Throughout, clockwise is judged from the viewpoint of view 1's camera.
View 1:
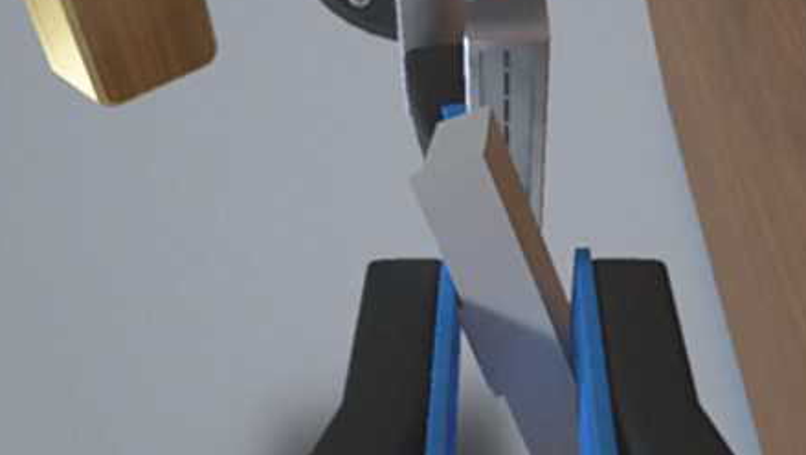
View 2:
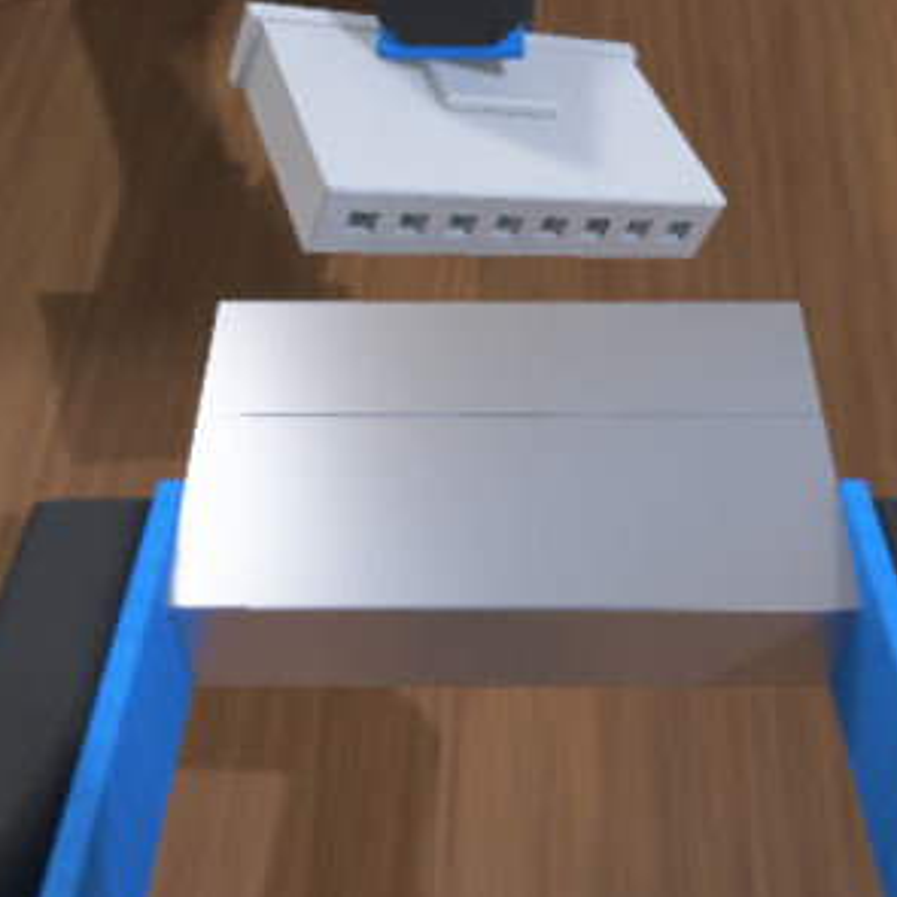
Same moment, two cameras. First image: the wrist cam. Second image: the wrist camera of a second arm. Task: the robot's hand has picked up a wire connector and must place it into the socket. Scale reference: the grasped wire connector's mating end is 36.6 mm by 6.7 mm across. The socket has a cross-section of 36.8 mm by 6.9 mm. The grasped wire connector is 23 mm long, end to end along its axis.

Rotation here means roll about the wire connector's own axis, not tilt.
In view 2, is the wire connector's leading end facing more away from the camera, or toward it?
Toward

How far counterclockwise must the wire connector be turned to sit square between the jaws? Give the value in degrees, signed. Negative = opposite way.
-21
